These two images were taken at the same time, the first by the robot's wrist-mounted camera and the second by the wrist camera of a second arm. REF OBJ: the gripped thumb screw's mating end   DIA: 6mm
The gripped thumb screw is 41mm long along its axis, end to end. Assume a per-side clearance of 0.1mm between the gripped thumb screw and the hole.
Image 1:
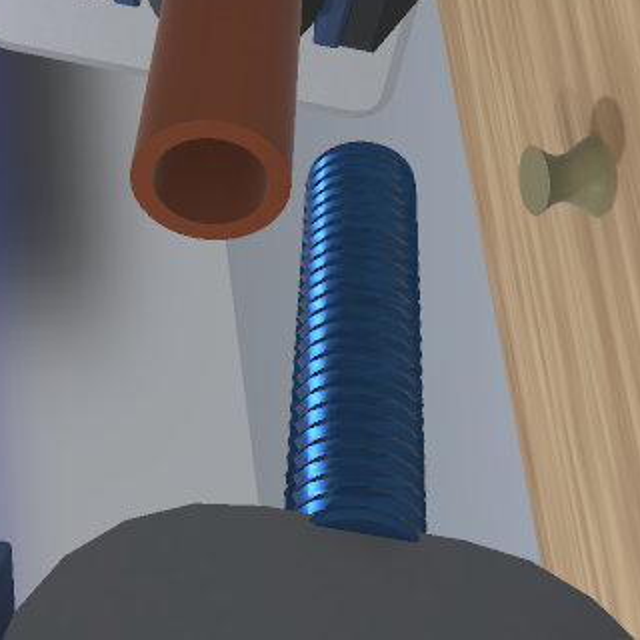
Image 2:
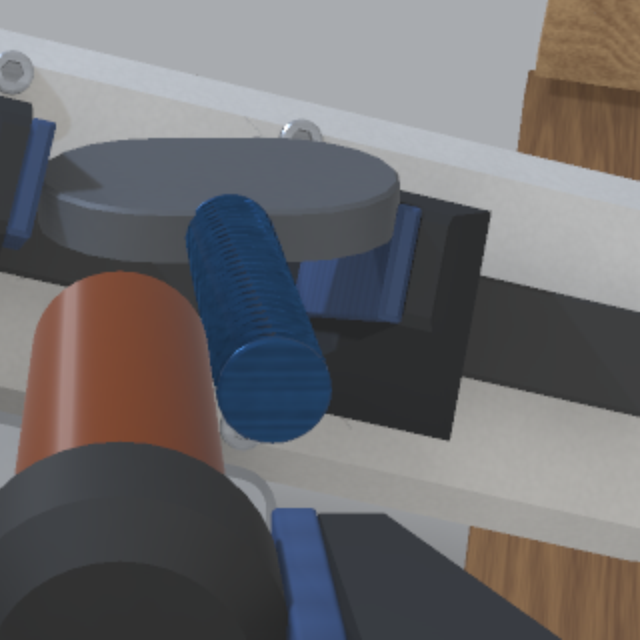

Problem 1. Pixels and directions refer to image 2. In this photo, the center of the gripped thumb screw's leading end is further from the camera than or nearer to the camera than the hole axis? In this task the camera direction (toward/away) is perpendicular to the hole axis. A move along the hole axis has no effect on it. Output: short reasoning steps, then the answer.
Image 2: tip at (274, 392), hole at (119, 352)
Image 1: tip at (361, 181), hole at (210, 182)
Let g be the gap along the axis, d the offset away from image 2's camera, and s the offset to the right in image 2
s ≈ 7.4 mm
In image 2 it looks -2.0 mm out along the axis: 0.44 g - 0.89 d + 0.11 s = -2.0
In image 1 it looks -1.0 mm out along the axis: 0.67 g - 0.72 d + 0.16 s = -1.0
Solving: g = 0.3 mm, d = 3.3 mm
Answer: Further

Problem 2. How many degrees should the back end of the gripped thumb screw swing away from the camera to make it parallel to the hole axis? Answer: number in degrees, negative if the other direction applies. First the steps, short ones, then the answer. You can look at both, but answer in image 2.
Tip at (274, 392)
30 mm back along its center line: (220, 204)
If it were straight, that would be at (229, 191)
The difference has a component of 11.0 px further from the camera
At about 13.31 px/mm, that's 11.0 / 13.31 = 0.8 mm
Its back end leans asin(0.8 / 30) = 2° that way, so its tip points nearer to the camera
Answer: -2

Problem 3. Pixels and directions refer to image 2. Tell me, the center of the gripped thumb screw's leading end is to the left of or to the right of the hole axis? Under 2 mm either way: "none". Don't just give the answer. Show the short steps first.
Tip at (274, 392), hole at (119, 352)
Gap along the axis ≈ 0.3 mm
Pushed straight in, it lands at (275, 395)
Its miss has a component of 149.6 px to the right
Scale that way ≈ 20.13 px/mm
Offset = 149.6 / 20.13 = 7.4 mm
Answer: Right

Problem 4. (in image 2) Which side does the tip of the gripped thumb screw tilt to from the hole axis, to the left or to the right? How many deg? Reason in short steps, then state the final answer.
Tip at (274, 392)
30 mm back along its center line: (220, 204)
If it were straight, that would be at (229, 191)
The difference has a component of 10.7 px to the left
At about 14.16 px/mm, that's 10.7 / 14.16 = 0.8 mm
Its back end leans asin(0.8 / 30) = 2° that way, so its tip points to the right
Answer: Right, 2 deg
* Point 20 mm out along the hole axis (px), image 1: (172, 496)
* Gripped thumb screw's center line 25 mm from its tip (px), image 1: (353, 591)
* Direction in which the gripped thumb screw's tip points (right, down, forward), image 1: [0.01, -0.60, 0.80]
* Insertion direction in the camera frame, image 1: [0.00, -0.63, 0.78]
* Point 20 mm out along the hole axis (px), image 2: (119, 211)
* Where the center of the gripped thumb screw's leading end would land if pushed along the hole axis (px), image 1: (361, 178)

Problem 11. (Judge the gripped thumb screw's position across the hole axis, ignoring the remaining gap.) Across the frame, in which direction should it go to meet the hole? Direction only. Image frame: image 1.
left

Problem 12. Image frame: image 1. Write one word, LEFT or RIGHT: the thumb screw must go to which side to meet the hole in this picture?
LEFT
